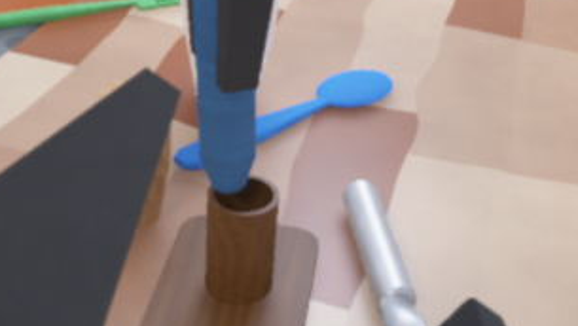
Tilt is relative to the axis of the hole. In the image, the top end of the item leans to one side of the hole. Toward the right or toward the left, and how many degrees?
Toward the left, 2.9°

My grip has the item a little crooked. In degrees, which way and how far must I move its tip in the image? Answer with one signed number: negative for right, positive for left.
2.9°

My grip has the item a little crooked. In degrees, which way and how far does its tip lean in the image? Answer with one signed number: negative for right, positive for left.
-2.9°

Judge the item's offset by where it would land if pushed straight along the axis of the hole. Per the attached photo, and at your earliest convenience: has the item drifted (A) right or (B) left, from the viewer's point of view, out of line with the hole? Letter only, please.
B

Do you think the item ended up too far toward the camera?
No

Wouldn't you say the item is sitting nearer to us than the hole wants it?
No

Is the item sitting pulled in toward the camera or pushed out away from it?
Pushed out away from the camera, 3 mm.
